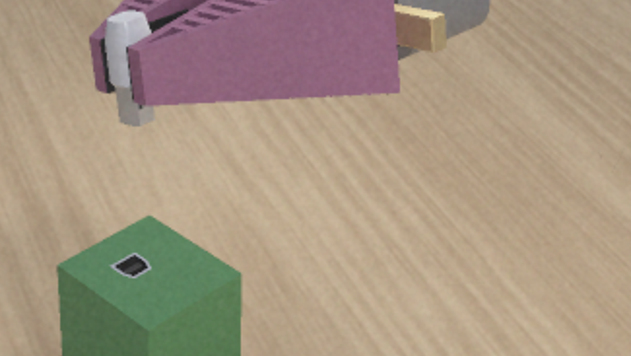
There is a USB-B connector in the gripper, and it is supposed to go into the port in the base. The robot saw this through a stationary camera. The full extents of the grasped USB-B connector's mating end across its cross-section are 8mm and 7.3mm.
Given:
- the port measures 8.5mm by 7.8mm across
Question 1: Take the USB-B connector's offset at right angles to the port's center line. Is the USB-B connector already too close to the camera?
Yes
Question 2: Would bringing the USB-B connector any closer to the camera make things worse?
Yes
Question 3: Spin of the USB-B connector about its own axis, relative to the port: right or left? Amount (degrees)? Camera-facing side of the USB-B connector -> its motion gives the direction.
Can't tell exactly from this view: probably between 24° left and 5° right. I'd look again from closer, or from another side.
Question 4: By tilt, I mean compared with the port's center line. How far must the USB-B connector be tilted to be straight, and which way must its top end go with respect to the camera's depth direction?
10 degrees, top end toward the camera
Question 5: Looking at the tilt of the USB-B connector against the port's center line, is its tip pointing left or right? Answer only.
Right
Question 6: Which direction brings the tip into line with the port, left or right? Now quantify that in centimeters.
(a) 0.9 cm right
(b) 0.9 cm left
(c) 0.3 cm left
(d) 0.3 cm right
c
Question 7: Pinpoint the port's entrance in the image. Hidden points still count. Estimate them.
[132, 266]
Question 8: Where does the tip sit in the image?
[138, 120]
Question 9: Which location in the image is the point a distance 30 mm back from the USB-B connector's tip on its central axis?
[125, 18]
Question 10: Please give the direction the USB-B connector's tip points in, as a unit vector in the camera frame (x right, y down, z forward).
[0.12, 0.95, 0.28]
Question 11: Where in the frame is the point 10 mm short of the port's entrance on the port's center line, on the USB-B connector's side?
[132, 239]
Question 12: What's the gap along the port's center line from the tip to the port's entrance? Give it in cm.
5.9 cm
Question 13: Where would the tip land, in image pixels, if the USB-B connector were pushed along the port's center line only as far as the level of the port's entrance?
[142, 290]
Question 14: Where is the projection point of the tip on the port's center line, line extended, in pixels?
[128, 99]
